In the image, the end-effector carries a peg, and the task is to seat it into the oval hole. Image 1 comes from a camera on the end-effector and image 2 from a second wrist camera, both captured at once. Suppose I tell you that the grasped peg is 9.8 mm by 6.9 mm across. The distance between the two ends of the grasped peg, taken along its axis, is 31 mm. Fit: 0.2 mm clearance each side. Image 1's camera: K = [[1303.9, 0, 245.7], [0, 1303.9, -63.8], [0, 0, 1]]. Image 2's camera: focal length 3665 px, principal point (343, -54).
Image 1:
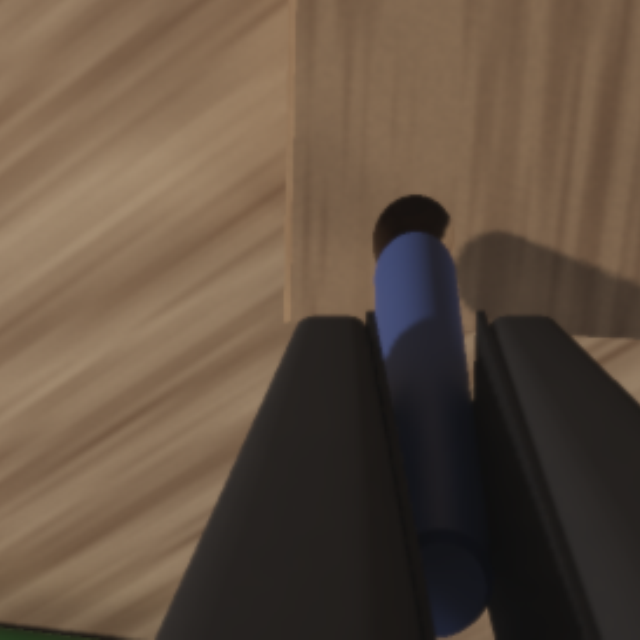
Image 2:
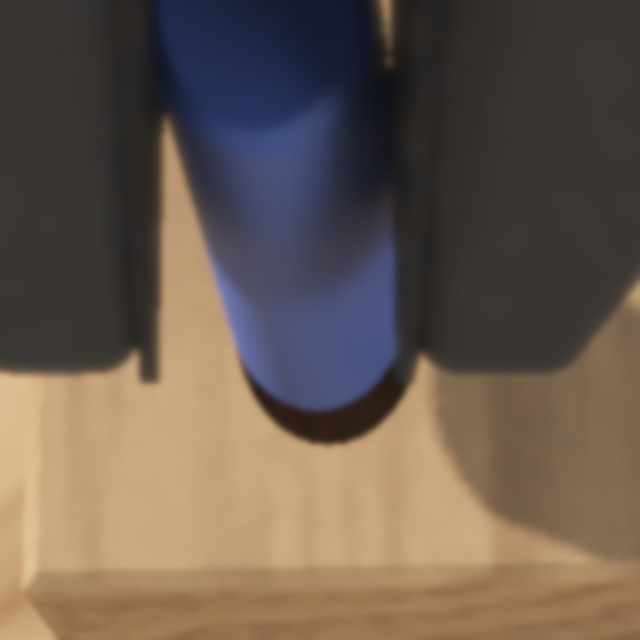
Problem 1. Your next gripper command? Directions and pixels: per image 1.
It's lined up and straight, so slide it straight in.
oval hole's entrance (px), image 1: (413, 242)
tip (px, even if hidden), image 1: (414, 274)
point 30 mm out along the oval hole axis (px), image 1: (434, 518)
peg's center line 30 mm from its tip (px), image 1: (438, 575)
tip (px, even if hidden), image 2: (318, 283)
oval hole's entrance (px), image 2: (329, 312)
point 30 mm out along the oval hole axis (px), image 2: (271, 50)
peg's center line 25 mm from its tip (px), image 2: (273, 58)
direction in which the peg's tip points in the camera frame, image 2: [0.05, 0.36, 0.93]
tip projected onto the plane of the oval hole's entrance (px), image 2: (325, 314)
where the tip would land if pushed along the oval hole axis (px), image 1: (412, 242)
